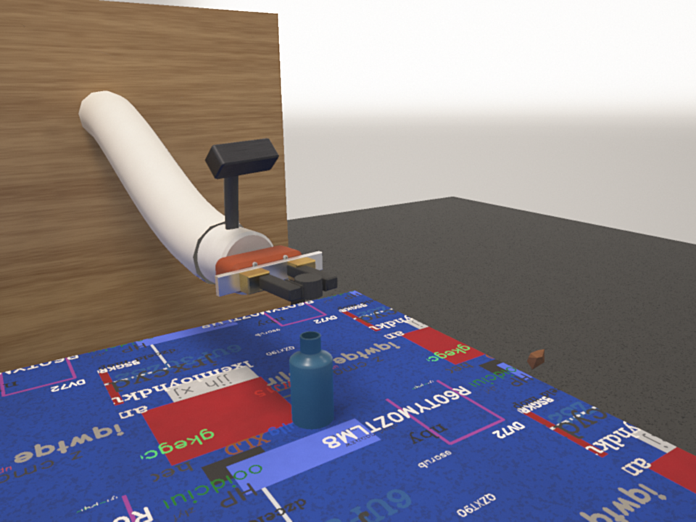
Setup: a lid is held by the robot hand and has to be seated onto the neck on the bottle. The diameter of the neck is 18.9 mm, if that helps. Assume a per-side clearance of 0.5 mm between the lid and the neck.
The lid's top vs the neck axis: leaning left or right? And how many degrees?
0°
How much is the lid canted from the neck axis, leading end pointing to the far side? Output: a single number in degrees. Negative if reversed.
0
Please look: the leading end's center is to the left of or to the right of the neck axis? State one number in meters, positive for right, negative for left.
0.0000
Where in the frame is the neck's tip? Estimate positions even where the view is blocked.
(310, 335)
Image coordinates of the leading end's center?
(308, 295)
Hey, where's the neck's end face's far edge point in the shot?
(310, 331)
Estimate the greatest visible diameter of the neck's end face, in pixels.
21 px
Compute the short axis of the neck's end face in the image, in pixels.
9 px
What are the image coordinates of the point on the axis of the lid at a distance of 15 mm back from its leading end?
(308, 278)
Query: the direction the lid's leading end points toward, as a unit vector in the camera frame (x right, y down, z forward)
[0.01, 0.96, 0.28]
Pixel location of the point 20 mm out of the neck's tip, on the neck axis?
(309, 314)
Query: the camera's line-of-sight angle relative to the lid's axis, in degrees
70°
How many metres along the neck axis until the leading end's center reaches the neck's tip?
0.0378 m
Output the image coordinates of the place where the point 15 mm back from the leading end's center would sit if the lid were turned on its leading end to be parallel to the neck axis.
(308, 278)
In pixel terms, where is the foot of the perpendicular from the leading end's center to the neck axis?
(308, 295)
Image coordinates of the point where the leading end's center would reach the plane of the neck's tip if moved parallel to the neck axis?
(310, 335)
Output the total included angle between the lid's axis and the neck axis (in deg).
0°
